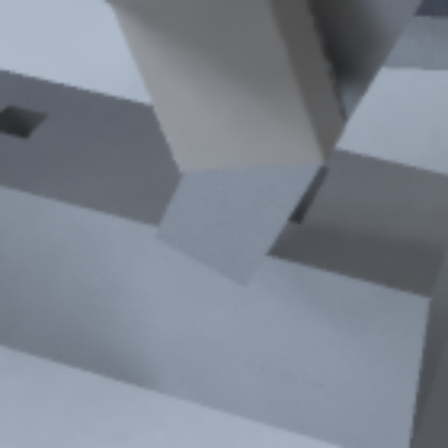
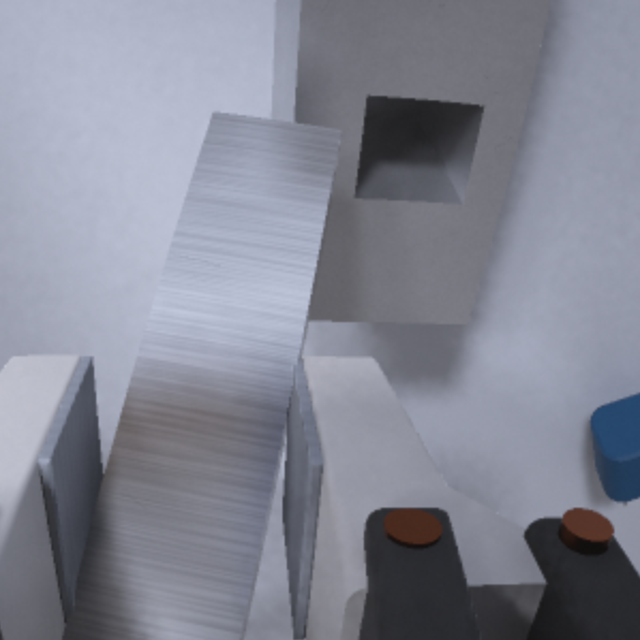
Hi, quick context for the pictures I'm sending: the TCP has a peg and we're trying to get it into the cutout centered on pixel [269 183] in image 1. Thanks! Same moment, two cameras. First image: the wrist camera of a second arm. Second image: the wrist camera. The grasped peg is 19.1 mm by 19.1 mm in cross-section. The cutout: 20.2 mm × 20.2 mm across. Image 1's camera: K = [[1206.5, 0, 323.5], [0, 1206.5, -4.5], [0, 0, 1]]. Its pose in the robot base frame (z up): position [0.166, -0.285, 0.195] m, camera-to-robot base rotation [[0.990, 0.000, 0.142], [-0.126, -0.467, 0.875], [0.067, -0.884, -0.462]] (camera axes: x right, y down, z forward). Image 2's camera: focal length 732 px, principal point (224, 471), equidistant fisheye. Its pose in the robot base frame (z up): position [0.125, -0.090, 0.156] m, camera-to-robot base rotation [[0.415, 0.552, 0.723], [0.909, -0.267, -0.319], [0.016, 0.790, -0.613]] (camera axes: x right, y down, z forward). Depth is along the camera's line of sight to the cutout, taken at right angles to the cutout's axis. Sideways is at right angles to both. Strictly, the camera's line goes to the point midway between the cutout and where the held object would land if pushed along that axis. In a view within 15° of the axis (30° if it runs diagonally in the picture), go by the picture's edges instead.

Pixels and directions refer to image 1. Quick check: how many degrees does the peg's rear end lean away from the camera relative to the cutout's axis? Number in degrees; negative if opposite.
-20
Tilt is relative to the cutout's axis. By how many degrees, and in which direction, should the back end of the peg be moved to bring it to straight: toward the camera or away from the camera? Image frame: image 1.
20°, away from the camera
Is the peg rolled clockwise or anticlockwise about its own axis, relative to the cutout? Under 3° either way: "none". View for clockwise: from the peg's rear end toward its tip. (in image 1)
none
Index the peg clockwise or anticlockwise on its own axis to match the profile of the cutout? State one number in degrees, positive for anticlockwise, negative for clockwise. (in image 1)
0
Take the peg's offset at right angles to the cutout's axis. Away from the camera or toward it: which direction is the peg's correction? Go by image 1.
Away from the camera.
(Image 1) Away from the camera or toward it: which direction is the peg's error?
Toward the camera.
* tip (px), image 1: (221, 223)
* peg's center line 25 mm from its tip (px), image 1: (260, 150)
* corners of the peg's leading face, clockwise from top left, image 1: (198, 163), (284, 210), (245, 288), (153, 237)
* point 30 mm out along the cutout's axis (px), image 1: (276, 59)
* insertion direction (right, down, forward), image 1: [-0.07, 0.88, 0.46]
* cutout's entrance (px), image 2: (418, 152)
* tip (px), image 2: (275, 161)
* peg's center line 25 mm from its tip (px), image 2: (243, 291)
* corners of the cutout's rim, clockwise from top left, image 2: (366, 95), (484, 105), (462, 204), (354, 198)
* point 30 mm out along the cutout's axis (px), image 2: (464, 251)
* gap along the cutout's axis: 7.7 mm
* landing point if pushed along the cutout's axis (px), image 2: (272, 140)
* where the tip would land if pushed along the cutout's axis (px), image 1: (220, 255)
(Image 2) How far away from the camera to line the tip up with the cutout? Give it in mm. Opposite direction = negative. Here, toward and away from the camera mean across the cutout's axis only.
10.3
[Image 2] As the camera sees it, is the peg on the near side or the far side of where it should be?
the near side
